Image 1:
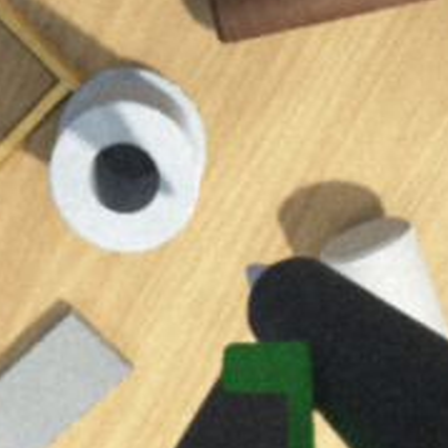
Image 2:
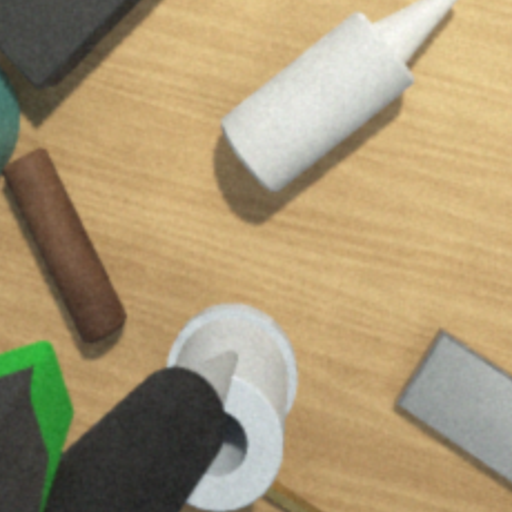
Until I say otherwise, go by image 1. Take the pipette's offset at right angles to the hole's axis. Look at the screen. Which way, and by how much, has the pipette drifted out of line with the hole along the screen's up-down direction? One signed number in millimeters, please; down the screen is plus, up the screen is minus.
+12 mm
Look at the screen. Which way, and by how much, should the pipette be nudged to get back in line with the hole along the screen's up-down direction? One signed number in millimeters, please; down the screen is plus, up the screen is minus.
-12 mm
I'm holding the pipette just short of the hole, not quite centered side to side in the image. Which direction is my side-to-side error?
Rightward.
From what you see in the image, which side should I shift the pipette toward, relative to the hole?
The left
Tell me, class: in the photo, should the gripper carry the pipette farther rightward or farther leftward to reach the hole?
It should carry it farther leftward.
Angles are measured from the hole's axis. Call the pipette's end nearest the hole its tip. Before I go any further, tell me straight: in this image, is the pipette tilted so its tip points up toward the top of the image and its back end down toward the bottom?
No
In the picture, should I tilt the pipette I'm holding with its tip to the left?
No
